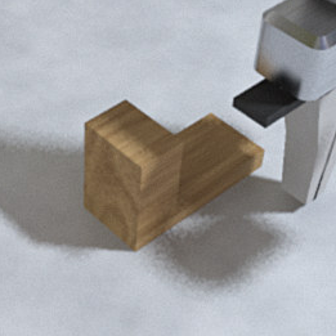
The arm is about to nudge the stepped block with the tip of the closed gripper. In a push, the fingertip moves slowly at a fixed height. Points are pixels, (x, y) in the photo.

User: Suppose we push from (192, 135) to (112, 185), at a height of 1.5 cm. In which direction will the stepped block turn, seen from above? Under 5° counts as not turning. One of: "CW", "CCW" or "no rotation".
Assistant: CCW

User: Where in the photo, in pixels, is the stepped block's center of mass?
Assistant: (153, 172)
